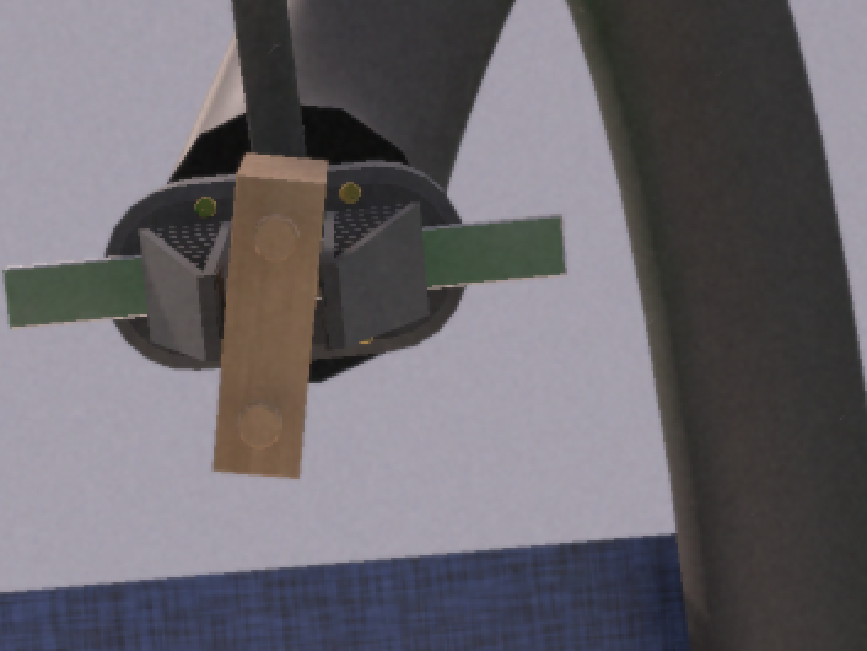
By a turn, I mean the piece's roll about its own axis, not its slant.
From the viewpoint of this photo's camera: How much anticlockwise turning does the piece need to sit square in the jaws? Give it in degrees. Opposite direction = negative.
11

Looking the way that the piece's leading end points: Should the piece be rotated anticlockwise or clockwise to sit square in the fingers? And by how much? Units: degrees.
Clockwise, 11°
